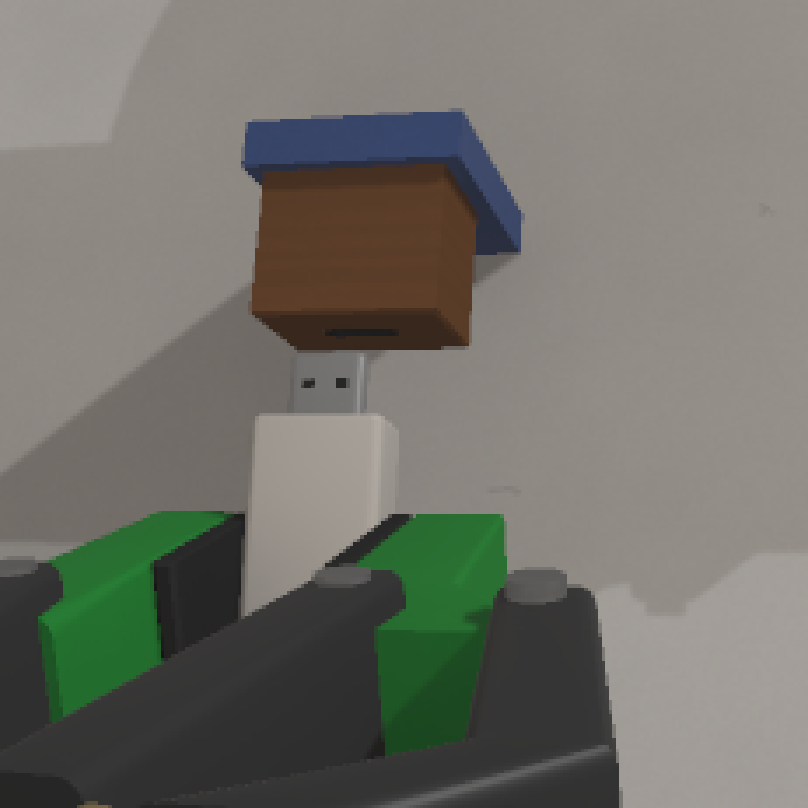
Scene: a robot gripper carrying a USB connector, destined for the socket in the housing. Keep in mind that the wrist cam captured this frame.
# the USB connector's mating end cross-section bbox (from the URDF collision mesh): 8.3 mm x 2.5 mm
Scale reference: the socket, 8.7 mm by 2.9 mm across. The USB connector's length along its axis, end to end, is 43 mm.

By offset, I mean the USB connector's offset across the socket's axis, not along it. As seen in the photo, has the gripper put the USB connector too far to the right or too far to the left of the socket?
It has put it too far to the left.

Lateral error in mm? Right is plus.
-3 mm

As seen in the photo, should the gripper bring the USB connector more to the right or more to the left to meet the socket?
It should bring it more to the right.

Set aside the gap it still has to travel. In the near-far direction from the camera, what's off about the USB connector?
It's too near the camera.
